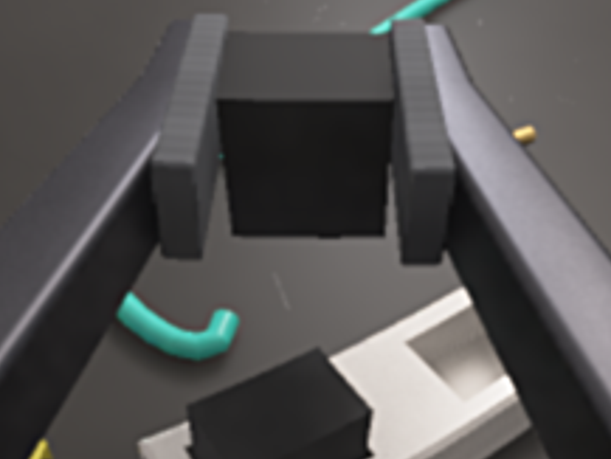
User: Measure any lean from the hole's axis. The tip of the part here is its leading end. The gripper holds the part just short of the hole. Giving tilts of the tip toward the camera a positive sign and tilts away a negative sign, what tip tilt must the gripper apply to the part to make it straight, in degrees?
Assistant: +6°
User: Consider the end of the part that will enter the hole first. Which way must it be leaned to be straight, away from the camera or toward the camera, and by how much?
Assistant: Toward the camera, 6°
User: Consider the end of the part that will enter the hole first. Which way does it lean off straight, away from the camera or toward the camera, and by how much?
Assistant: Away from the camera, 6°
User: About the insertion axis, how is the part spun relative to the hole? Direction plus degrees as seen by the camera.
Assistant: CW 34°
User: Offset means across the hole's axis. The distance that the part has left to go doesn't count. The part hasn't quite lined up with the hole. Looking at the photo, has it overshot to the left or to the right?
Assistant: It has overshot to the left.
